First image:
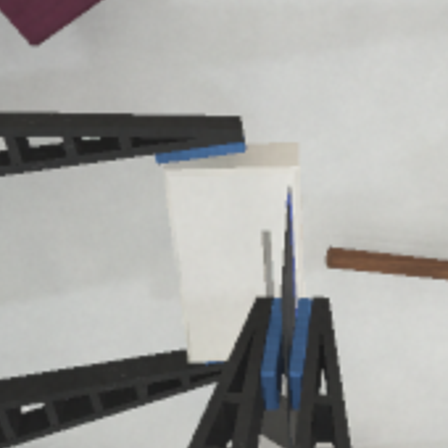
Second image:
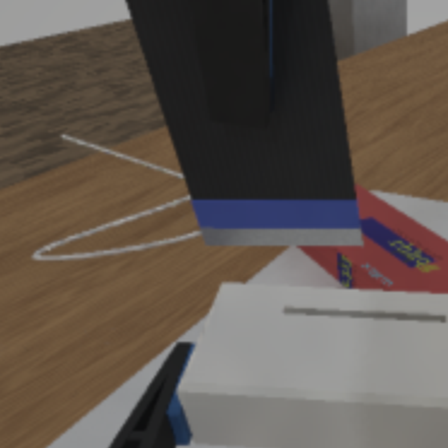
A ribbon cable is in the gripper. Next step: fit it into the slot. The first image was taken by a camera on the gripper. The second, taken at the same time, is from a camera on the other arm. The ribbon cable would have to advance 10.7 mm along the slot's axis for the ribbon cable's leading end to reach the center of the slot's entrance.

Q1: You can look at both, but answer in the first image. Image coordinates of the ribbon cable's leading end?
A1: [293, 252]

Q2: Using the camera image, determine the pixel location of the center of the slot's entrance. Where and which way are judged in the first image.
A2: [270, 291]

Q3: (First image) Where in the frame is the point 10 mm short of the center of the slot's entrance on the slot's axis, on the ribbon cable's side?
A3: [268, 314]

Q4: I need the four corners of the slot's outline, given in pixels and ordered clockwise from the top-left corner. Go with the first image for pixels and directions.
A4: [261, 231], [270, 231], [277, 346], [270, 346]

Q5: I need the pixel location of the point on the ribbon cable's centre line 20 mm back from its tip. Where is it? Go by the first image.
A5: [290, 297]

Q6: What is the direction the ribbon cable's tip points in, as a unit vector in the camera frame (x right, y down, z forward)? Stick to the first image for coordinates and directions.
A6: [-0.09, -0.46, 0.88]

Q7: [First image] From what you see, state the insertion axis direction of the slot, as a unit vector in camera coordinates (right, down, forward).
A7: [-0.11, -0.50, 0.86]

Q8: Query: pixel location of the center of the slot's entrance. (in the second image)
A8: [365, 313]

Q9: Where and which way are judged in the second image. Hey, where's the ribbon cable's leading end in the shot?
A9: [283, 244]

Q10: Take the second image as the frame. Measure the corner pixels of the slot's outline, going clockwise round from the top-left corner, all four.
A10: [285, 306], [447, 314], [446, 321], [283, 312]

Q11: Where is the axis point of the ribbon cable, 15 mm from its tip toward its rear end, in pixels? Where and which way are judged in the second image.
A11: [267, 175]

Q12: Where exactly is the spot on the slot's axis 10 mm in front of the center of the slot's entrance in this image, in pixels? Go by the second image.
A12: [362, 272]

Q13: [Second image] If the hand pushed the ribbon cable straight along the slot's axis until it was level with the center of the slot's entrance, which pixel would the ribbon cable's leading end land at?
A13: [291, 288]

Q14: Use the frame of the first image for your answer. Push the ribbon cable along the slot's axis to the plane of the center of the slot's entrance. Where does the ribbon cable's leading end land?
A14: [293, 230]

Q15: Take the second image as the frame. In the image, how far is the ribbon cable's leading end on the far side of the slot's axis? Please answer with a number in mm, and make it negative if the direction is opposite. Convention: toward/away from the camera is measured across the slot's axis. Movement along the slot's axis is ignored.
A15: 9.6

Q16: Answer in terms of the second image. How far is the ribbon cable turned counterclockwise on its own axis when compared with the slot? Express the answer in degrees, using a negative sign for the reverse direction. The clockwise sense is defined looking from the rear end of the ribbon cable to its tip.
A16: 0.0

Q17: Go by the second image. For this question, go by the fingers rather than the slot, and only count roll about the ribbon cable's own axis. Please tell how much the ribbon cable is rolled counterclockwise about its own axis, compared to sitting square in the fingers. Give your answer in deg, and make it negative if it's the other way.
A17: 0.7

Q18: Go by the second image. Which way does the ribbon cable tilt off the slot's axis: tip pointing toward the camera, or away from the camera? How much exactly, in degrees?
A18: 0.2 deg away

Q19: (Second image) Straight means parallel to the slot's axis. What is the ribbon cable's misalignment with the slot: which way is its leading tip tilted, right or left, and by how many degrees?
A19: Right, 3.2 degrees

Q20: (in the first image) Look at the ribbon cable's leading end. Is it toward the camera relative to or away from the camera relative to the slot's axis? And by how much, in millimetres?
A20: 15.7 mm toward

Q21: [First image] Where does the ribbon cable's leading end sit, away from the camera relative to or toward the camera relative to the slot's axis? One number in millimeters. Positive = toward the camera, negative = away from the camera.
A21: 15.7

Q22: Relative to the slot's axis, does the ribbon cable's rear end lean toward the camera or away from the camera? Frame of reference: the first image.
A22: toward

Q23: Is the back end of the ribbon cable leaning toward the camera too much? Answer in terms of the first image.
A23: Yes
